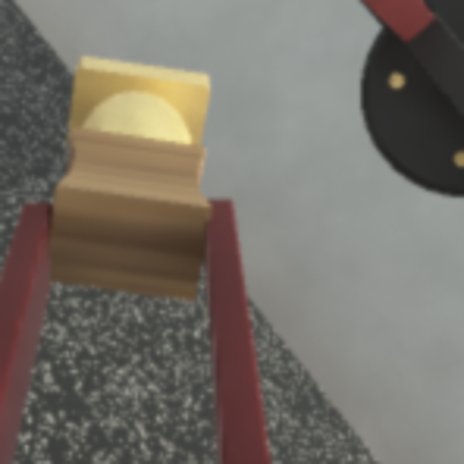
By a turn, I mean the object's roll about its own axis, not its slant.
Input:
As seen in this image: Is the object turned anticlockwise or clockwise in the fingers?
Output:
Clockwise
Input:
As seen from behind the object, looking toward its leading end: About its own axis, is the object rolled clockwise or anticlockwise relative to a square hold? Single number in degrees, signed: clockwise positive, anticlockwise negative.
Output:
+9.9
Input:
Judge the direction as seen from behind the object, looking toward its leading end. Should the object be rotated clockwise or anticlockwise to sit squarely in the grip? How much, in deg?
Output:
Anticlockwise, 9.9°
